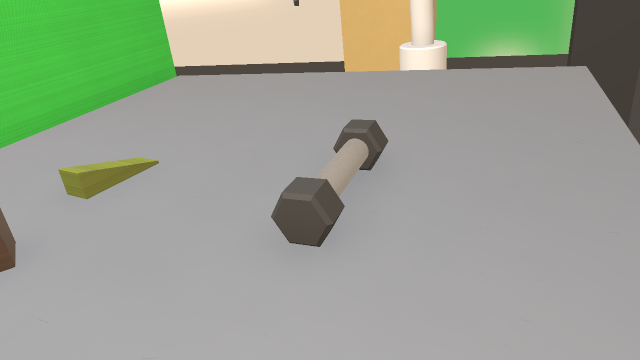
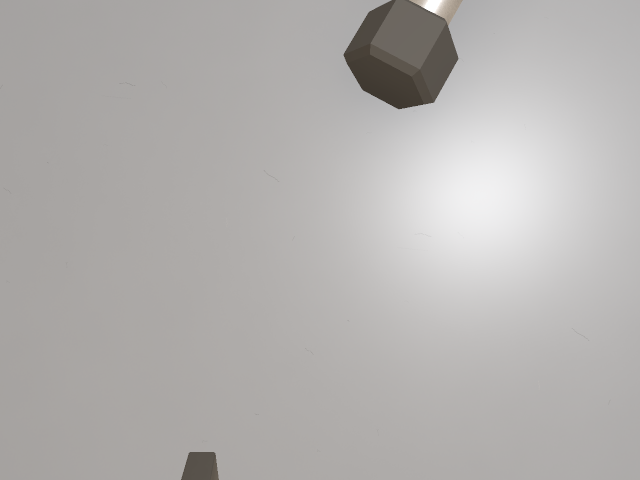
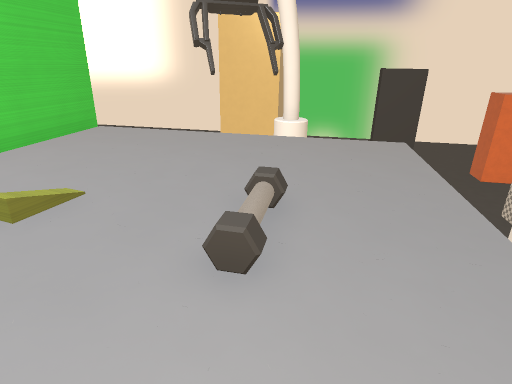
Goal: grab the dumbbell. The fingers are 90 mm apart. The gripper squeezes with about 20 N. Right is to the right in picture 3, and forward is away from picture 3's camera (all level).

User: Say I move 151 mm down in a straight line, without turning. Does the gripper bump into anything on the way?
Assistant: Yes.
